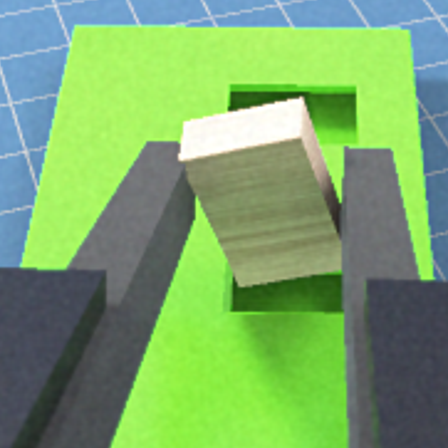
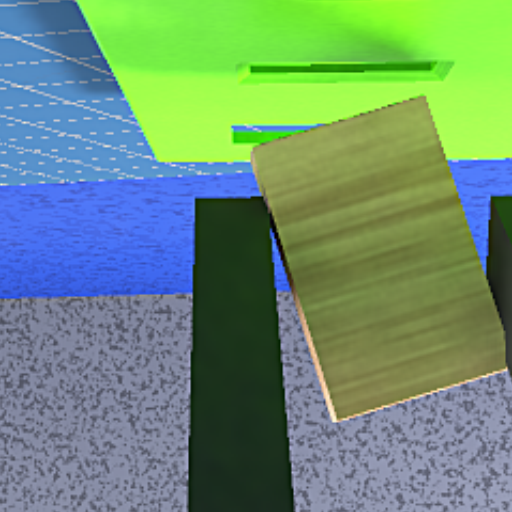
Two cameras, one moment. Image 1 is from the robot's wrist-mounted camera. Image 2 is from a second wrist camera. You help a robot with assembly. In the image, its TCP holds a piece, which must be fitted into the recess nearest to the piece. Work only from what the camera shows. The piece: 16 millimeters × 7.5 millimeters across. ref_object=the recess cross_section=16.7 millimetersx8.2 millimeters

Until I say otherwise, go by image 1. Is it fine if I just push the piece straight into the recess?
No. Tilt the piece's back end 17° right, pivoting on its tip. Shift the piece 0.7 mm left and 0.9 mm closer to the camera. Then push it straight in.

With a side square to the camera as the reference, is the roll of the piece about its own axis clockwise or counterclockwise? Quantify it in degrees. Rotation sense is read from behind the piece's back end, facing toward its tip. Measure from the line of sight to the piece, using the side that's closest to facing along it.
clockwise, 18°
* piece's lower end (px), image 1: x=295, y=258
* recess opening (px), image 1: x=290, y=287
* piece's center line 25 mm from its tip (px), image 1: x=241, y=129
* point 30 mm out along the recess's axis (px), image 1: x=291, y=123
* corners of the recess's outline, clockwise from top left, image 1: x=232, y=265, x=347, y=267, x=349, y=309, x=230, y=307
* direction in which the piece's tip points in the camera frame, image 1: [0.28, 0.65, 0.70]
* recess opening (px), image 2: x=343, y=72
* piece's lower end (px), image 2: x=335, y=127
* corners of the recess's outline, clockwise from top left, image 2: x=249, y=65, x=442, y=62, x=432, y=79, x=250, y=81
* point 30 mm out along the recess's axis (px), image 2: x=348, y=408
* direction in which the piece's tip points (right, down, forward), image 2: [-0.29, -0.95, 0.13]
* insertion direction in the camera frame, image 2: [-0.01, -0.99, 0.10]
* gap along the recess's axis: 4.9 mm
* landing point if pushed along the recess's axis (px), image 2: x=334, y=74
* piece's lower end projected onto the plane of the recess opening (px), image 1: x=295, y=282

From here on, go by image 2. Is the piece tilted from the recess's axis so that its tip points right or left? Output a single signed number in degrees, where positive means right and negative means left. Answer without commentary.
-17

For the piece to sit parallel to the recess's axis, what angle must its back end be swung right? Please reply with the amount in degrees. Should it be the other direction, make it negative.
-17

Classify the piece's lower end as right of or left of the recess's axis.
left

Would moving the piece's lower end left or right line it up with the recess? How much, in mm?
right, 0.8 mm

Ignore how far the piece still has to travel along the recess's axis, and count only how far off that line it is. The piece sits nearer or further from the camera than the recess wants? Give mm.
Further, 0.9 mm.

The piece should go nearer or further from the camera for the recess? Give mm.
Nearer, 0.9 mm.

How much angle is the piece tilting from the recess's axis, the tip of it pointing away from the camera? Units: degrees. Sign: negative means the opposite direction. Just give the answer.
1
